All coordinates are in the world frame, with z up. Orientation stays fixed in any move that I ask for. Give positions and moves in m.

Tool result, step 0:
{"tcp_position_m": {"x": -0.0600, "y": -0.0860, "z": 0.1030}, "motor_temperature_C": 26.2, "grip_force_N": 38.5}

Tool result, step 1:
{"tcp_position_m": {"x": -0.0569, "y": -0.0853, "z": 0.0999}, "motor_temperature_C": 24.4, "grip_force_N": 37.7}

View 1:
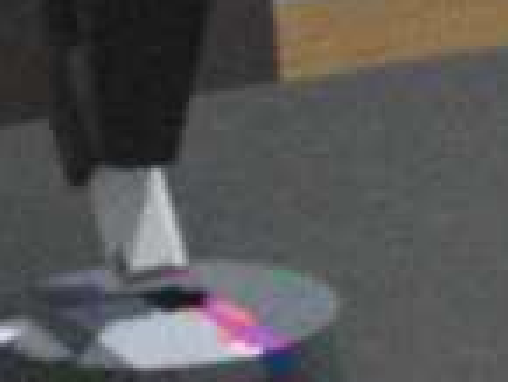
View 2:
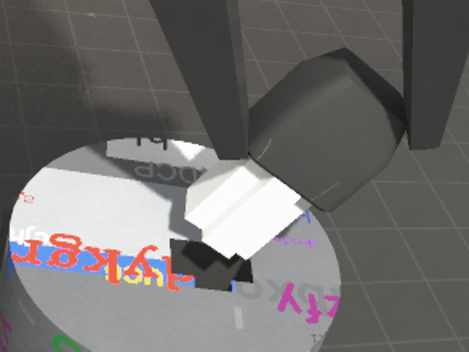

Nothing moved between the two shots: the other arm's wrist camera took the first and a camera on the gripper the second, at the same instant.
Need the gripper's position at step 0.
{"x": -0.0600, "y": -0.0860, "z": 0.1030}
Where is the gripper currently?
{"x": -0.0569, "y": -0.0853, "z": 0.0999}
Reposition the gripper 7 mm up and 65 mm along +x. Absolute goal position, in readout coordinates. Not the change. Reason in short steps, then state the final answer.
Now at {"x": -0.0569, "y": -0.0853, "z": 0.0999}
Move by {"x": 0.0650, "y": 0.0000, "z": 0.0070}
x: -0.0569 + 0.0650 = 0.0081
y: -0.0853 + 0.0000 = -0.0853
z: 0.0999 + 0.0070 = 0.1069
Answer: {"x": 0.0081, "y": -0.0853, "z": 0.1069}
